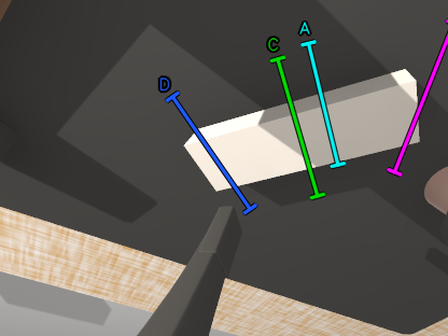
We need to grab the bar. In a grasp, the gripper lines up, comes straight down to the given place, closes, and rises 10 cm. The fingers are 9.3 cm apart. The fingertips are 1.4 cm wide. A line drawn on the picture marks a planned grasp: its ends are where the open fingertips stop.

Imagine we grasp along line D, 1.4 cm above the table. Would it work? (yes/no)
yes
